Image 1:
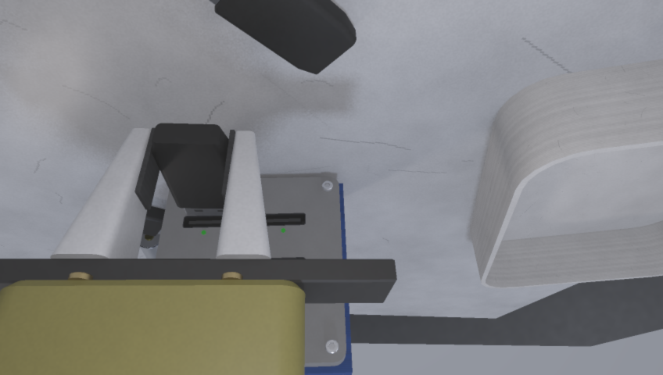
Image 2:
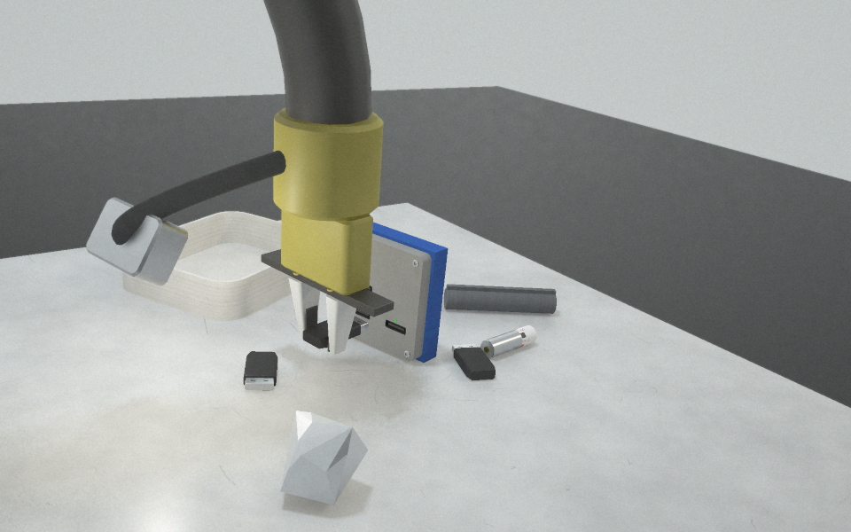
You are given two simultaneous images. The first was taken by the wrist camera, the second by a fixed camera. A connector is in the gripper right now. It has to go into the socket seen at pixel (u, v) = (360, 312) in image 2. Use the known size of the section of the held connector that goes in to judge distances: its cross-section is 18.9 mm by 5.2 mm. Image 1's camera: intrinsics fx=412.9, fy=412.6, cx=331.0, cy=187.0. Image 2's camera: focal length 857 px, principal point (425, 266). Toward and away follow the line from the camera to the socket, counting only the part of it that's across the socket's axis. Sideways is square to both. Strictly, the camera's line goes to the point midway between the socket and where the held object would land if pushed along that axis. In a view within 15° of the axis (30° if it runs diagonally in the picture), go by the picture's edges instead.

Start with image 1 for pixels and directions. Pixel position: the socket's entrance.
(283, 219)
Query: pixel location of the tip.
(212, 209)
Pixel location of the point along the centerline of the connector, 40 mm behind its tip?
(190, 142)
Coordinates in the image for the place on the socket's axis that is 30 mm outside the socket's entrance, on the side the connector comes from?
(276, 184)
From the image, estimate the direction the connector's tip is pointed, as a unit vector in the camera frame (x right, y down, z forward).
[-0.07, 0.54, 0.84]
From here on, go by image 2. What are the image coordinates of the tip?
(359, 321)
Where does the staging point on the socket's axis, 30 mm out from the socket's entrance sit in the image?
(332, 323)
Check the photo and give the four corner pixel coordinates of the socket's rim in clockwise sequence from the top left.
(351, 304), (370, 312), (369, 319), (350, 311)
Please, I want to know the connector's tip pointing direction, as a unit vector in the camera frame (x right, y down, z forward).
[0.67, -0.24, 0.70]
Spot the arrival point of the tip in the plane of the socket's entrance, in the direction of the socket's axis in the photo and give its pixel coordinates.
(384, 310)
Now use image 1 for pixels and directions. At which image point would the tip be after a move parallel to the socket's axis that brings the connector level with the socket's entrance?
(228, 239)
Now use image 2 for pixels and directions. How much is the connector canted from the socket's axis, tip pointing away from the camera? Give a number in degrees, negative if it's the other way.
-4
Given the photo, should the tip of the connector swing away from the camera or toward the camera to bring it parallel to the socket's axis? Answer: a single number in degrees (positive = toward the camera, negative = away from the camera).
-4
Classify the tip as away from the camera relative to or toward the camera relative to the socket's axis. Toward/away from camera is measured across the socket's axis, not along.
Toward
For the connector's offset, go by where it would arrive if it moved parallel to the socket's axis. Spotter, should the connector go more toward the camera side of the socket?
No
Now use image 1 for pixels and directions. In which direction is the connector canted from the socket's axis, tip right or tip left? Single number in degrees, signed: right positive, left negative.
-5
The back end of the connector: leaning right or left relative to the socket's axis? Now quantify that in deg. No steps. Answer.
Right, 5°
